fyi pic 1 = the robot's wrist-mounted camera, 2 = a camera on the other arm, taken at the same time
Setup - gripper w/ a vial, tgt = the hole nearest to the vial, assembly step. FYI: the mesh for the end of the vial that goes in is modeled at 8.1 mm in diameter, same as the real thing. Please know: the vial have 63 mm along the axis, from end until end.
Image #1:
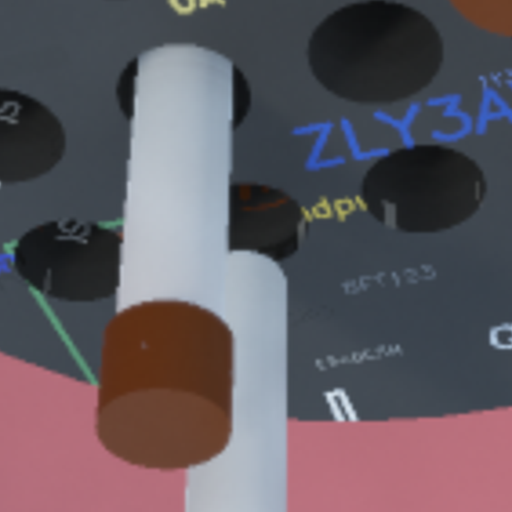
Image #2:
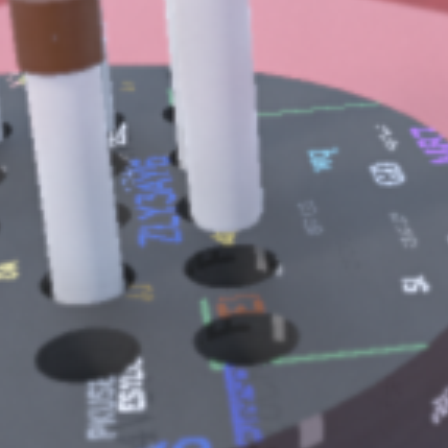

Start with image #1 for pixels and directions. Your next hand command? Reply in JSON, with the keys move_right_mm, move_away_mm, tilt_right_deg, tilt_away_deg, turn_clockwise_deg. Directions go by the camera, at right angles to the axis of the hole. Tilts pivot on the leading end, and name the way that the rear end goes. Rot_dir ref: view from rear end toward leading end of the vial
{"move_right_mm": 0.3, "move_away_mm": 0.0, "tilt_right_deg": 0, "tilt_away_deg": 0, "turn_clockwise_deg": 0}
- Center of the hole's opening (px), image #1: x=246, y=226
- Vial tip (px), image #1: x=242, y=278
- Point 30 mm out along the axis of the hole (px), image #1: x=239, y=499
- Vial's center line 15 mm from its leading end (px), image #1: x=238, y=413
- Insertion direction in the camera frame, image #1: [-0.04, -0.77, 0.63]
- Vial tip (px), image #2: x=227, y=217
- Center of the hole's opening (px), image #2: x=231, y=265
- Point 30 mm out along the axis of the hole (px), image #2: x=212, y=17
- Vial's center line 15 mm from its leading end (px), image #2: x=218, y=94
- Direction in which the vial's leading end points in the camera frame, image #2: [0.08, 0.92, 0.39]
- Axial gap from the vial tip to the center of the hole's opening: 6 mm
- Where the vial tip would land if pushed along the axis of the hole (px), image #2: x=230, y=266
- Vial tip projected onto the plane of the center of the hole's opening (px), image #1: x=243, y=226
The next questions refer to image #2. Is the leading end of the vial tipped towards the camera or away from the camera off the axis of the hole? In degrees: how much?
0°
